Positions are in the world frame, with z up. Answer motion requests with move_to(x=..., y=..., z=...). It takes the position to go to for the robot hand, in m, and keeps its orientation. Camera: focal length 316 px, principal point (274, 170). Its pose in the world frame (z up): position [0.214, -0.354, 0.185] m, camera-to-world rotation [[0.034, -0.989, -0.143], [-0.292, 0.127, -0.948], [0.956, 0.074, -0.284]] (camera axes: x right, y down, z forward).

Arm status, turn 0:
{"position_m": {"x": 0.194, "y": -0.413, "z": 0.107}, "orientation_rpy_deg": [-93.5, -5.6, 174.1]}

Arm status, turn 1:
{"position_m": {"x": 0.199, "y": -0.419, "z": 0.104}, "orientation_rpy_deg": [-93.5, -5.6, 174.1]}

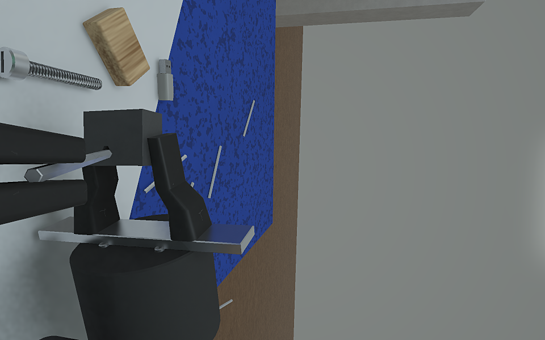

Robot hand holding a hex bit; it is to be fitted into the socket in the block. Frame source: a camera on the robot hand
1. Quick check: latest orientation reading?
[-93.5, -5.6, 174.1]

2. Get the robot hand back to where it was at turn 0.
move_to(x=0.194, y=-0.413, z=0.107)

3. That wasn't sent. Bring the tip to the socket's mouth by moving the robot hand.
move_to(x=0.199, y=-0.430, z=0.092)
